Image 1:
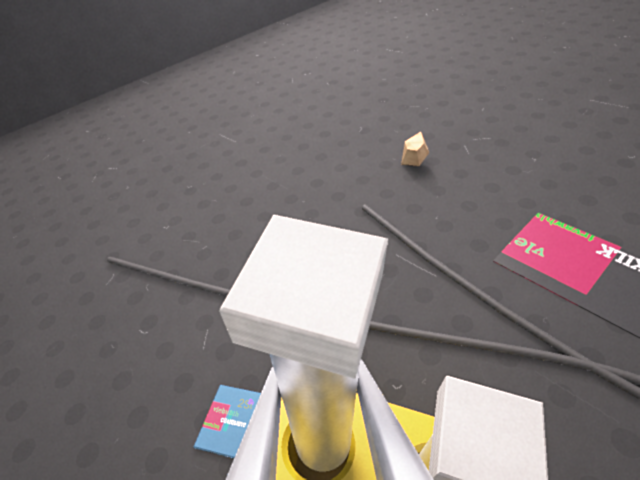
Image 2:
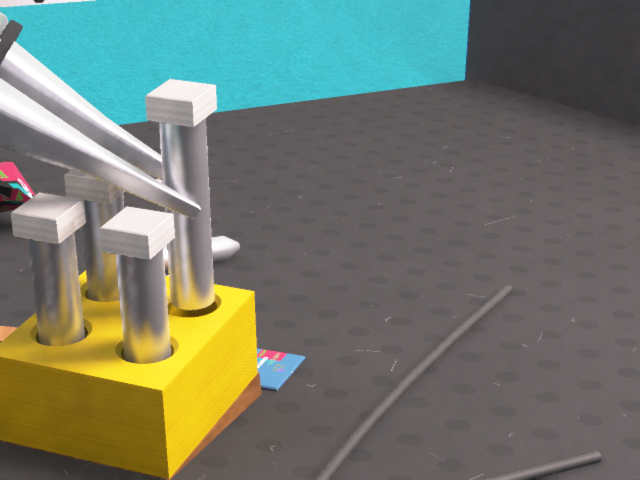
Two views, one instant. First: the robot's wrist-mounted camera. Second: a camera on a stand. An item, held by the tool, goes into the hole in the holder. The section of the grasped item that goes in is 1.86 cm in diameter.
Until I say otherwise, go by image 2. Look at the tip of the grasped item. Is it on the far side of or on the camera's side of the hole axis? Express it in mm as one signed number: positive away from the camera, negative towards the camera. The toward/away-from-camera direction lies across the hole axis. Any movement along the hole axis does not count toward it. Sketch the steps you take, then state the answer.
Image 2: leading end at (192, 301), hole at (191, 303)
Image 1: leading end at (323, 440), hole at (318, 444)
Let g be the gap along the axis, d the offset away from image 2's camera, and s the offset to the right in image 2
s ≈ 0.5 mm
In image 2 it looks 0.5 mm out along the axis: 0.88 g + 0.47 d = 0.5
In image 1 it looks 1.7 mm across the axis (right is positive): -1.0 d - 0.06 s = 1.7
Solving: g = 1.5 mm, d = -1.7 mm
=> -1.7

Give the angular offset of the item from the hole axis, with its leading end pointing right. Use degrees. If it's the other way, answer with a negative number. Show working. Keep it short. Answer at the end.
Leading end at (192, 301)
50 mm back along its center line: (186, 193)
If it were straight, that would be at (185, 193)
The difference has a component of 0.8 px right
At about 2.47 px/mm, that's 0.8 / 2.47 = 0.3 mm
Its back end leans asin(0.3 / 50) = 0° that way
=> 0
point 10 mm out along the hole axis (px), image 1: (317, 436)
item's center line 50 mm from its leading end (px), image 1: (318, 383)
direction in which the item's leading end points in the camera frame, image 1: [0.03, 0.67, 0.74]
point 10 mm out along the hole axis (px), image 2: (190, 282)
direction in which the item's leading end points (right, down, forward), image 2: [0.01, 0.90, 0.44]
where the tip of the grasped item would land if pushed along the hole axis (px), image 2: (192, 305)
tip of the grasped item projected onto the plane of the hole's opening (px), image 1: (323, 442)
